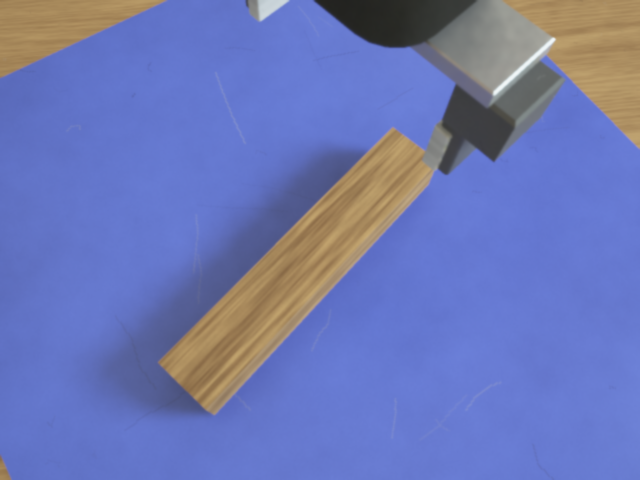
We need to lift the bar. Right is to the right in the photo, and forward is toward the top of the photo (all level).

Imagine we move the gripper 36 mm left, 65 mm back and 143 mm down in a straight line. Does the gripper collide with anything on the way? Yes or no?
Yes
